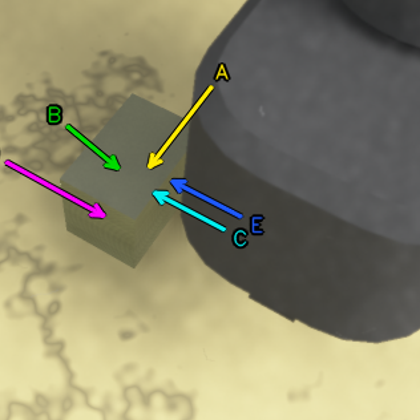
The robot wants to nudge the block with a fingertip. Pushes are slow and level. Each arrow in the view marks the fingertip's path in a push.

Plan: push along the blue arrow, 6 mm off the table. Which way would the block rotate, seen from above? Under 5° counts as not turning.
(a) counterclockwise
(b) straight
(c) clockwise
a
